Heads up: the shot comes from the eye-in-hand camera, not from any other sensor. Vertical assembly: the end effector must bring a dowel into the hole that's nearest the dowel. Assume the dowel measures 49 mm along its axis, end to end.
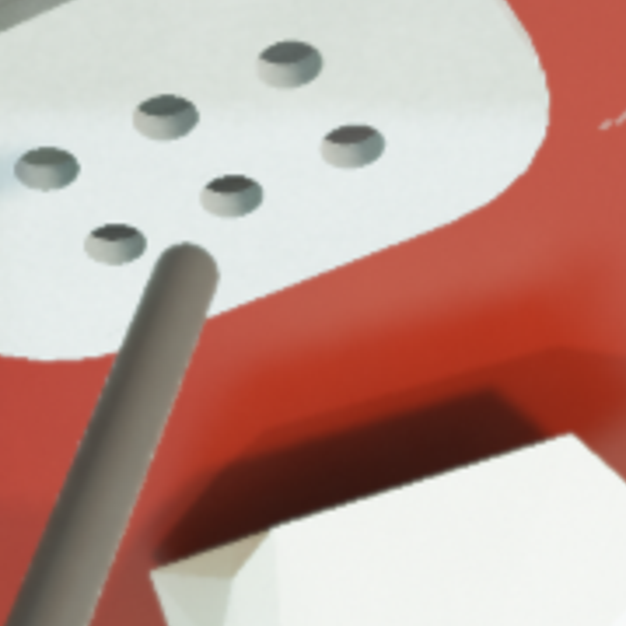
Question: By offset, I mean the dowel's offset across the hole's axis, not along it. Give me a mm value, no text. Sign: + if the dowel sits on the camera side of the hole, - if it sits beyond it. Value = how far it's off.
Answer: 1.9
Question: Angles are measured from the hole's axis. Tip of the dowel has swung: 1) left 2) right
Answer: 2
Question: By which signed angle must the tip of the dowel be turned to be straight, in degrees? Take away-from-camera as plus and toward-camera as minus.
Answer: -3°
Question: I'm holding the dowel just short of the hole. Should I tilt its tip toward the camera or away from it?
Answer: Toward the camera.
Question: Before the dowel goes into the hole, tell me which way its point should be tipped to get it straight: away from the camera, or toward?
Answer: Toward
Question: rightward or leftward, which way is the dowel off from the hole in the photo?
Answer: rightward
